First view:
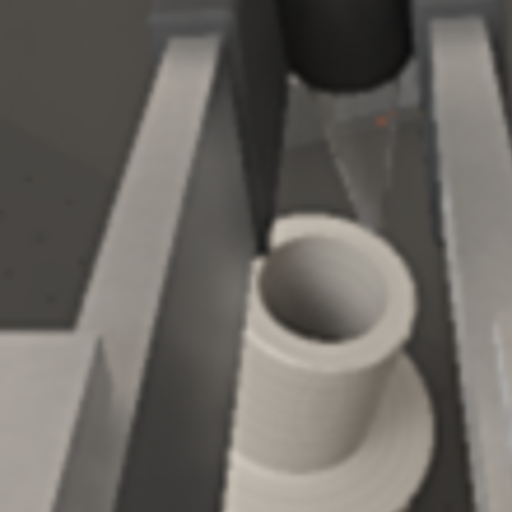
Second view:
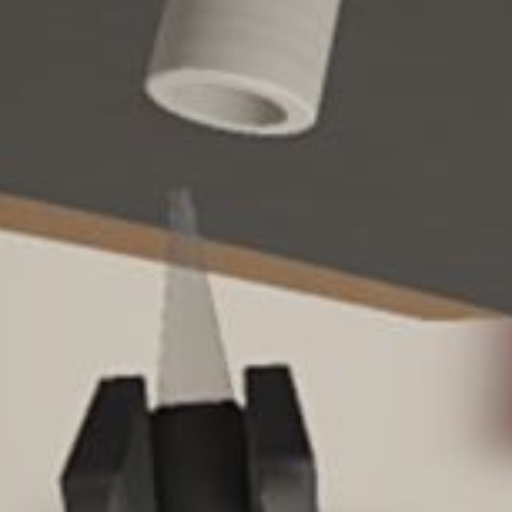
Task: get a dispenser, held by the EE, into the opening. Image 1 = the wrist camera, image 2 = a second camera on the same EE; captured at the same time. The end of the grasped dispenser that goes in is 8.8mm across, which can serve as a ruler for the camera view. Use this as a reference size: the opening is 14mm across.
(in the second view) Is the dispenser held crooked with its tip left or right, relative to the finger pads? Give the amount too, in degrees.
0 degrees
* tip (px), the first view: (373, 228)
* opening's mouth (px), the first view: (322, 288)
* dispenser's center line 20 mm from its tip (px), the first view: (355, 89)
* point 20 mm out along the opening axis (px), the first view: (356, 168)
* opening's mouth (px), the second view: (229, 105)
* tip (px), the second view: (180, 191)
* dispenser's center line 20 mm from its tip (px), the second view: (192, 366)
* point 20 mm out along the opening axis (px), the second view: (193, 272)
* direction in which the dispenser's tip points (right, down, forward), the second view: [-0.08, -1.00, 0.01]
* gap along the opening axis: 11.1 mm
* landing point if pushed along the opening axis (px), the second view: (201, 100)
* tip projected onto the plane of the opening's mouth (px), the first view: (354, 291)
